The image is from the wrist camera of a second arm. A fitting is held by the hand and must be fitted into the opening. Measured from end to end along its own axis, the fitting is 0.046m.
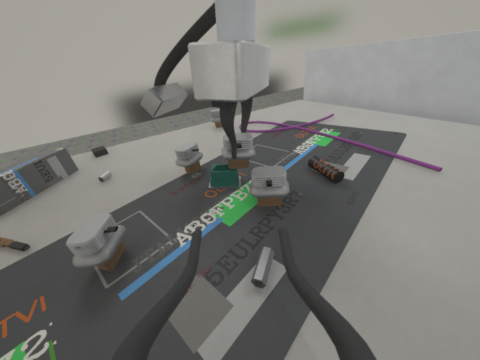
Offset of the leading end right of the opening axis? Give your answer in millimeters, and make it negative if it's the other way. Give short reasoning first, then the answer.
Leading end at (238, 166), opening at (224, 167)
Gap along the axis ≈ 0.5 mm
Pushed straight in, it lands at (238, 166)
Its miss has a component of 14.0 px right
Scale that way ≈ 0.68 px/mm
Offset = 14.0 / 0.68 = 20.6 mm
So: 20.6
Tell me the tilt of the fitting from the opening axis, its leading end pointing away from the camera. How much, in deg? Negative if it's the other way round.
3
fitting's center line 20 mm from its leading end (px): (238, 153)
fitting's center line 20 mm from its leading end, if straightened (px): (238, 153)
